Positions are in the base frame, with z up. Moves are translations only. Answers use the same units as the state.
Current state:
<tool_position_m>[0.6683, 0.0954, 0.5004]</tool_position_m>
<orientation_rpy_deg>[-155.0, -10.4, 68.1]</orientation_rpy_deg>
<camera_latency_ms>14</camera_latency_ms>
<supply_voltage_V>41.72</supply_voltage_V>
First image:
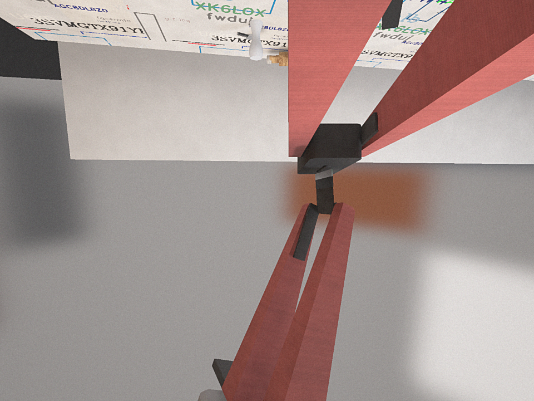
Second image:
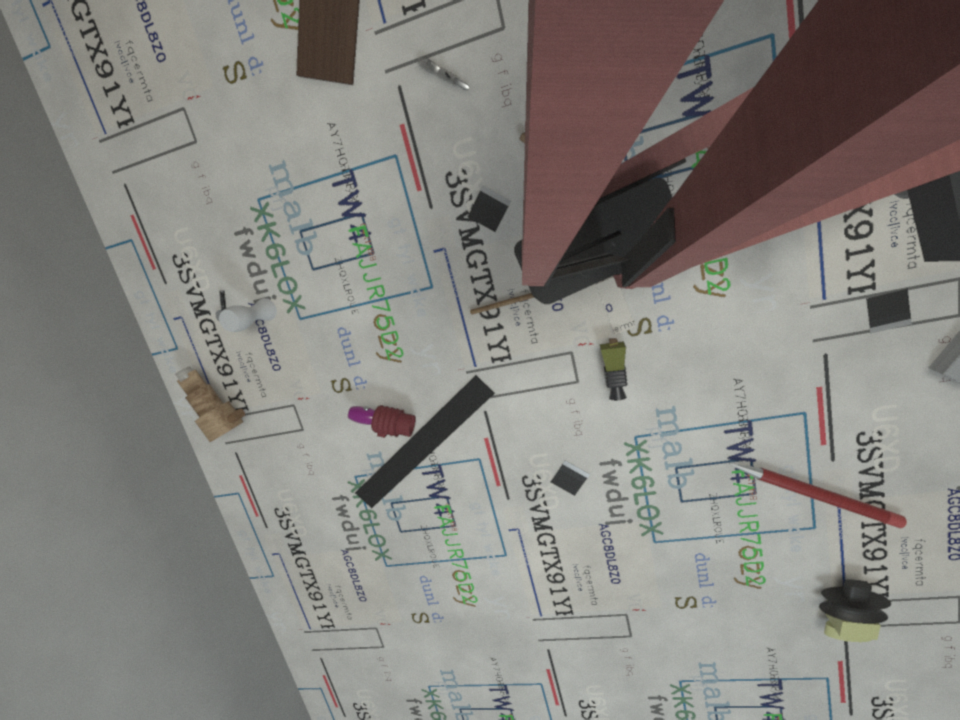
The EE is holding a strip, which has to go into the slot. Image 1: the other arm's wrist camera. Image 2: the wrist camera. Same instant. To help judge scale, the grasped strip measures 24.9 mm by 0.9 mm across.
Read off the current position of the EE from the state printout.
[0.6683, 0.0954, 0.5004]
